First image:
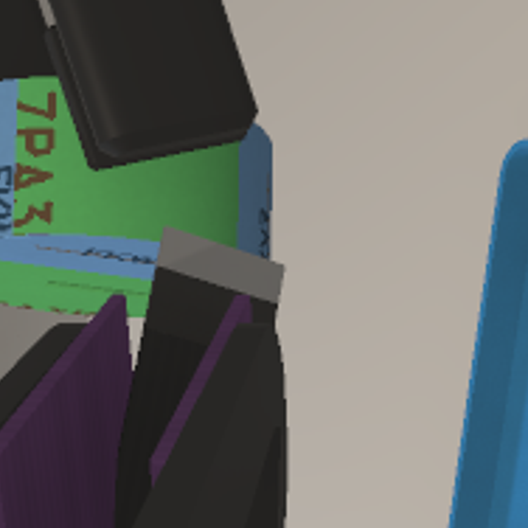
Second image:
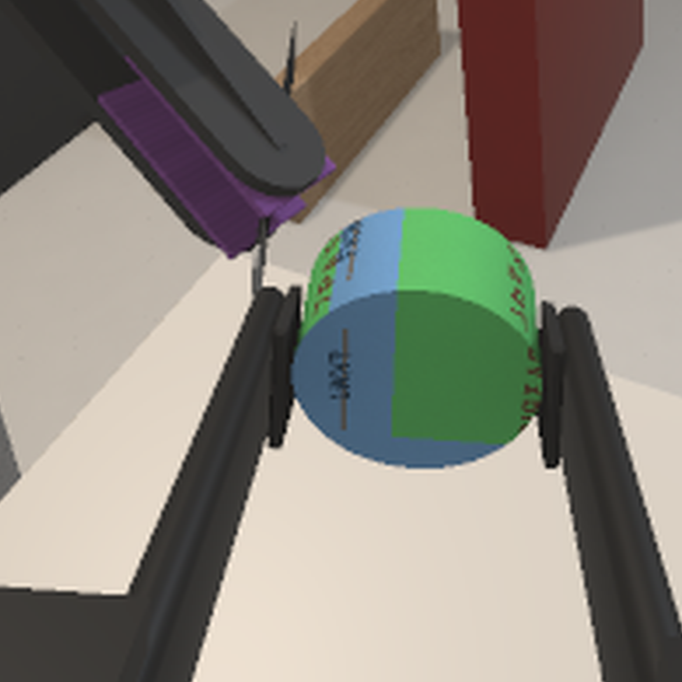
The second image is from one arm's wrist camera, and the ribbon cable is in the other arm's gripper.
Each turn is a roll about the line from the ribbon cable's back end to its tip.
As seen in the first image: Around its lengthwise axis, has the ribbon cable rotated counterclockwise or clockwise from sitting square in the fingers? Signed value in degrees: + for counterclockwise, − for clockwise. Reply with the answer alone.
-30
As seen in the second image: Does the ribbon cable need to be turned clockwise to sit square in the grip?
yes
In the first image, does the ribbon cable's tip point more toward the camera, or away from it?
away
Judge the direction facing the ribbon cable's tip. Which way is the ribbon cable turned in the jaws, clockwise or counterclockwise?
counterclockwise
